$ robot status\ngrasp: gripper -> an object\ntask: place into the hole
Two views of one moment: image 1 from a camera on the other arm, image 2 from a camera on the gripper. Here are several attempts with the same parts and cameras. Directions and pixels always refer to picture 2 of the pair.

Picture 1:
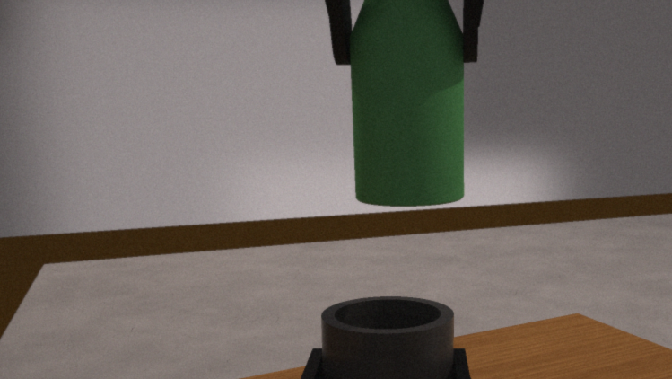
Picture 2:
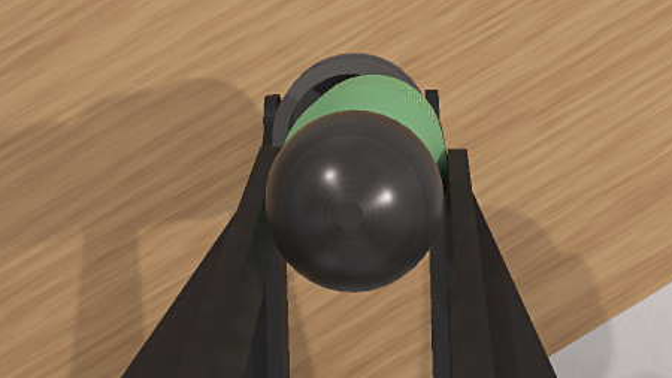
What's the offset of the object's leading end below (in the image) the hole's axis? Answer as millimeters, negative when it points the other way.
0
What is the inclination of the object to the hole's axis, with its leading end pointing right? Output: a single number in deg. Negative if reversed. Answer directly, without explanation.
1
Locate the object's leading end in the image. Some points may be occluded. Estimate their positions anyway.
(372, 144)
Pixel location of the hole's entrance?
(349, 136)
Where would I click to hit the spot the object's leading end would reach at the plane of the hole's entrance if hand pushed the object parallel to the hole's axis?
(376, 134)

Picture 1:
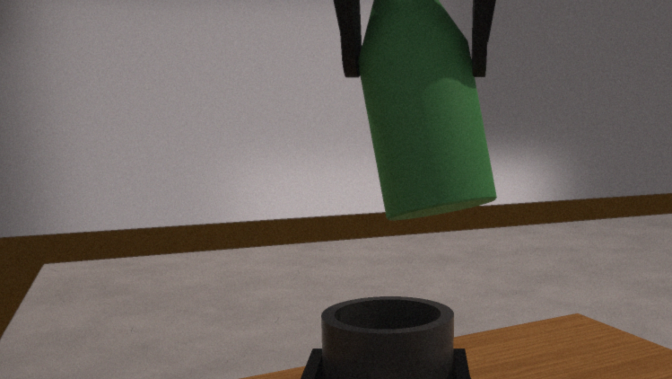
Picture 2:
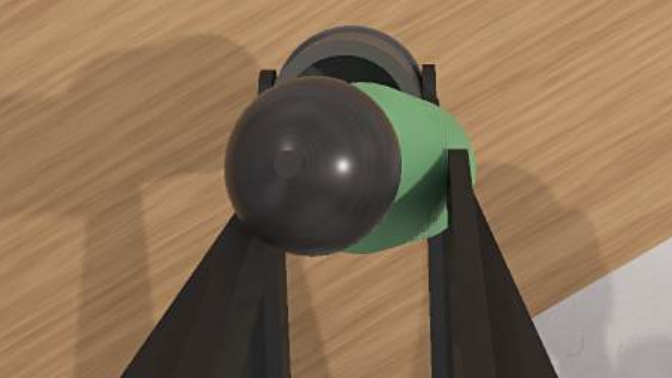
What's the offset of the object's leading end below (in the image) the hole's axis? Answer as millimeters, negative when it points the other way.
6
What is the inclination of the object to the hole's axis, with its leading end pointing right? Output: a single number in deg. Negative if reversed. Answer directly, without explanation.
11
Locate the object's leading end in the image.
(406, 169)
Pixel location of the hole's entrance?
(344, 118)
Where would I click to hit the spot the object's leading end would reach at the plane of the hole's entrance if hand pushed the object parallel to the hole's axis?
(407, 144)
